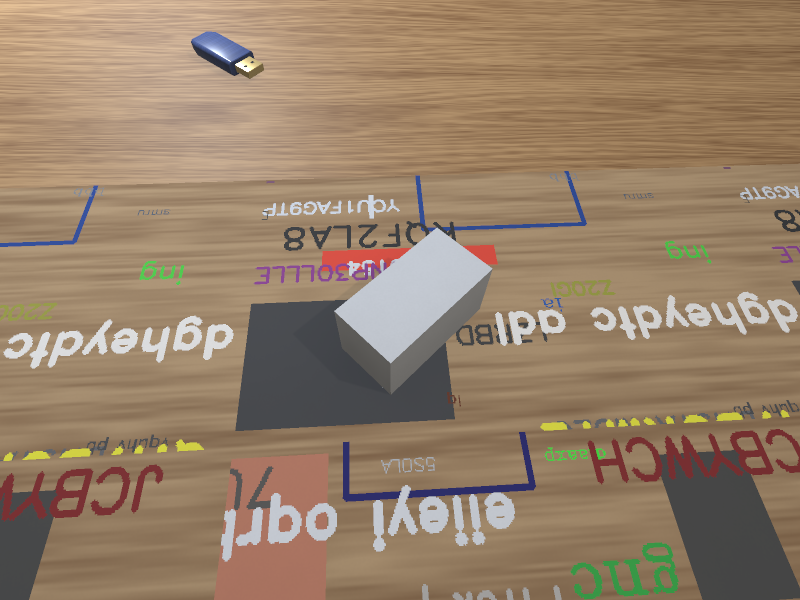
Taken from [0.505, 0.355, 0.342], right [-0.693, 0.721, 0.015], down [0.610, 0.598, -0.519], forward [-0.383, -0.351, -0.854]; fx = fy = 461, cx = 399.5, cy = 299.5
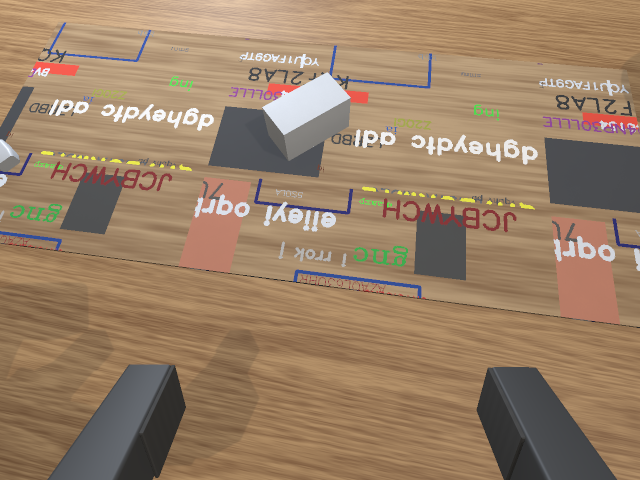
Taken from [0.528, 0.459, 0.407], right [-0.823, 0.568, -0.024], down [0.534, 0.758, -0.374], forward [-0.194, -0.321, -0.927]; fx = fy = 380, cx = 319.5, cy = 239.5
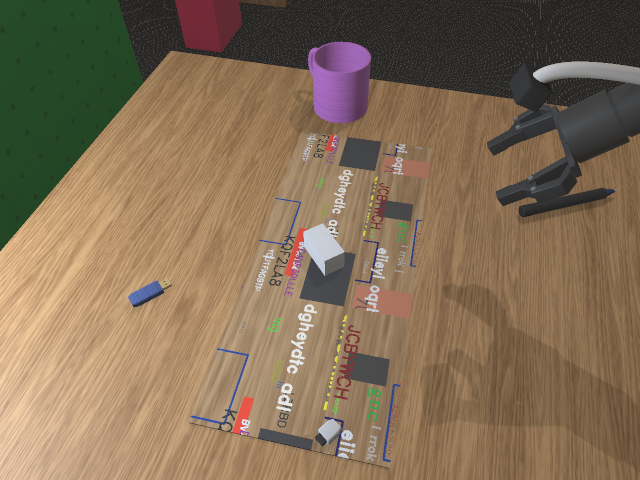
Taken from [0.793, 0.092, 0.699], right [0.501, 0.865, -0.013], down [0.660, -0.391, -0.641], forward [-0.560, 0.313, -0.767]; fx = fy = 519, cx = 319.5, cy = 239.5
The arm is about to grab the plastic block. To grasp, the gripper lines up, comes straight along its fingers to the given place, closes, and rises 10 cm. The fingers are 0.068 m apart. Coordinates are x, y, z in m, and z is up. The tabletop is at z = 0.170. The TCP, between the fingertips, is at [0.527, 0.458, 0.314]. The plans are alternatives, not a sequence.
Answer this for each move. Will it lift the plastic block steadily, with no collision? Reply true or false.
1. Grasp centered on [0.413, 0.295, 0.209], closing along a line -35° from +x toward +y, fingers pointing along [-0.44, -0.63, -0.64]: false
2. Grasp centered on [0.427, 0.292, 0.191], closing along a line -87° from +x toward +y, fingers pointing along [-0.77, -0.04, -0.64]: true
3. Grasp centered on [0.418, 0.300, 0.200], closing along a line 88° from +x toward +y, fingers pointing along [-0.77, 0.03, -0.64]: true
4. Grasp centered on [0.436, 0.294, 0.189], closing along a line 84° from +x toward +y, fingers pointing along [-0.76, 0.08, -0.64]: true
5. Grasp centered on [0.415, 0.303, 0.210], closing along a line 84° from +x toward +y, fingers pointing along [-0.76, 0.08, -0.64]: false
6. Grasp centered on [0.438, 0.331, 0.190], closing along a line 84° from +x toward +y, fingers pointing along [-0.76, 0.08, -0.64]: false
